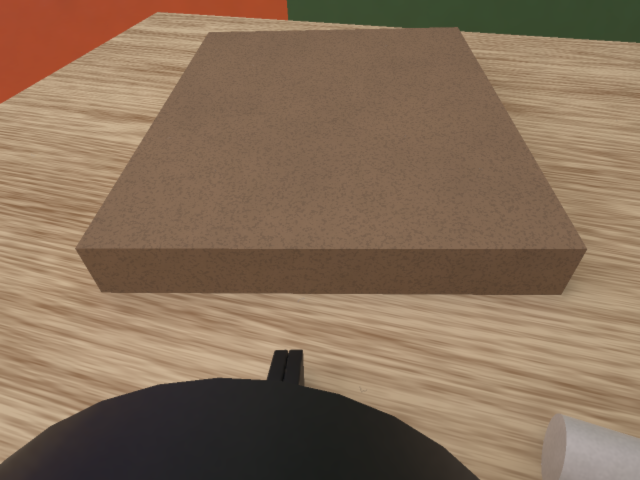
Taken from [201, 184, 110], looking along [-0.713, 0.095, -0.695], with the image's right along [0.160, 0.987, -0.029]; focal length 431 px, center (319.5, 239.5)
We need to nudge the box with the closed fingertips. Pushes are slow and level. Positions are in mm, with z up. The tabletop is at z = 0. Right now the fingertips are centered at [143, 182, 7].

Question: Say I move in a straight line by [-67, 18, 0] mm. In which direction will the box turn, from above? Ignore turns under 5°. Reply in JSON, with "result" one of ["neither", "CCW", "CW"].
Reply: {"result": "neither"}
